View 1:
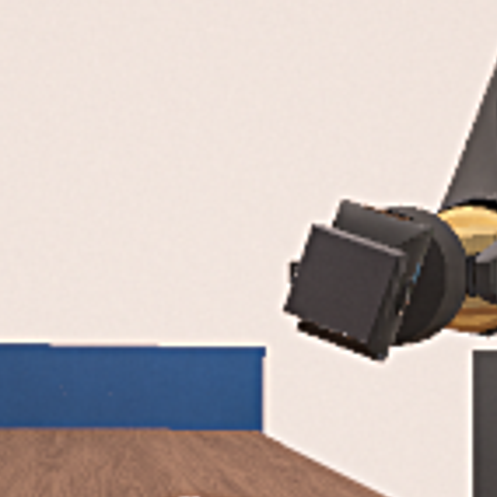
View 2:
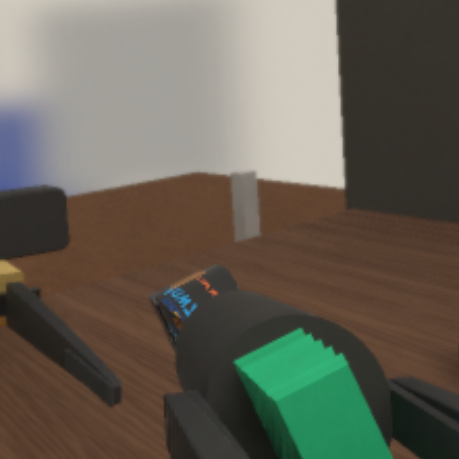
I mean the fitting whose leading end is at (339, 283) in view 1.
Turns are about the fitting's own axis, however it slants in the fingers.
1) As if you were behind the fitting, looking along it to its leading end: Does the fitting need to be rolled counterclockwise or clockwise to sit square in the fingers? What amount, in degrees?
Clockwise, 22°
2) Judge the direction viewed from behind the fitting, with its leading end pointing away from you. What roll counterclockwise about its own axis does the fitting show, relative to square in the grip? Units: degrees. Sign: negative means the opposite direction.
22
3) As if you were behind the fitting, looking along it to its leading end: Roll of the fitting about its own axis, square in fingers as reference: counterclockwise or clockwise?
Counterclockwise
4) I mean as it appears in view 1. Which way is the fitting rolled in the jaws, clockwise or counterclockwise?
Clockwise
